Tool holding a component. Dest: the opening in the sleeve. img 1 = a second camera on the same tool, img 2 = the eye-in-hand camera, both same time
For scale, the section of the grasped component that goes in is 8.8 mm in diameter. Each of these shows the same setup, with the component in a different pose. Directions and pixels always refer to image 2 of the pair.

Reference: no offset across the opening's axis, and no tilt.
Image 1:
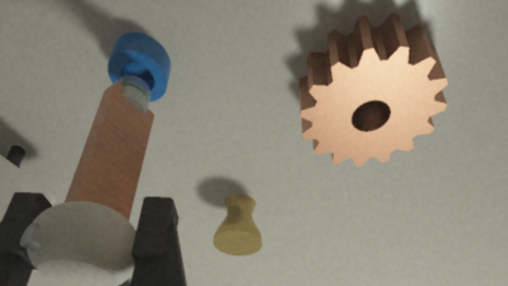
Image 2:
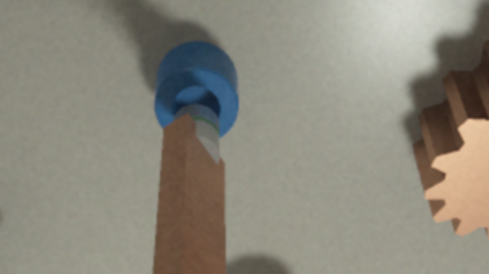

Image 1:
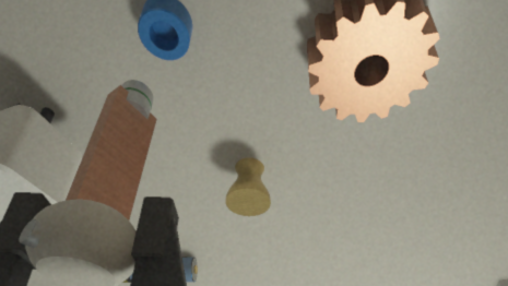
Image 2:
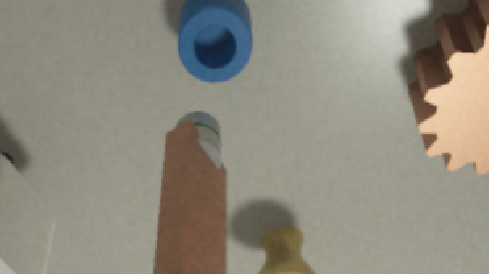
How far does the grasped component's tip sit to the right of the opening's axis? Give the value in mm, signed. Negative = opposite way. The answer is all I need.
-3
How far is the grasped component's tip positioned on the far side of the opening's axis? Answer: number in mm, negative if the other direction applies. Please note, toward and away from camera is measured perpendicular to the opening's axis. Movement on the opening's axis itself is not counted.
0
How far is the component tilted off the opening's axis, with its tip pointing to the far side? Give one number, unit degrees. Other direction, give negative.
2
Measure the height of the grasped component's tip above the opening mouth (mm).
27 mm

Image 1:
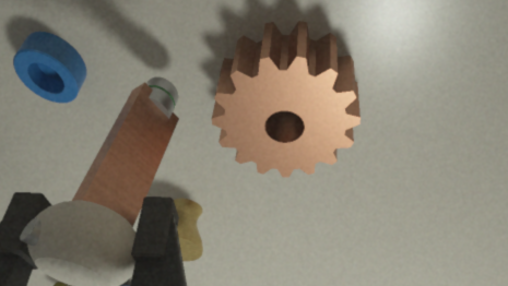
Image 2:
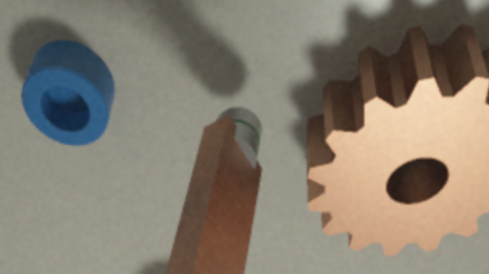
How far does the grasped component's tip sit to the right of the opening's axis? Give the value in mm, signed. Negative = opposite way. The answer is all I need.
32
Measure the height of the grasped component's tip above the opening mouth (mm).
1 mm

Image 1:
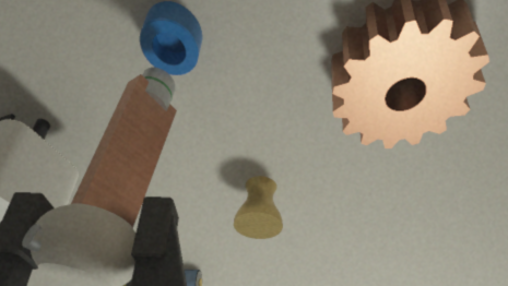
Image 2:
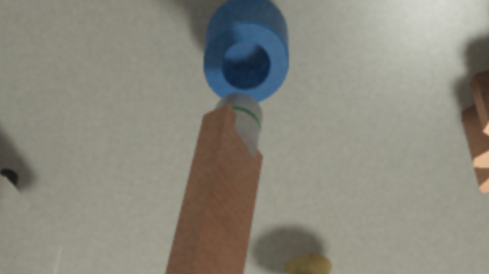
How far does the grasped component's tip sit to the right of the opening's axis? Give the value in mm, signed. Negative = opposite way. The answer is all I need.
-1
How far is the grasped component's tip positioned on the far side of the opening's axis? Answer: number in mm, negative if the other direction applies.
2
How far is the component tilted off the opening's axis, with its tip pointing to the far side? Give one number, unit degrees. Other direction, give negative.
-3
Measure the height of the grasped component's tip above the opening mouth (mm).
11 mm
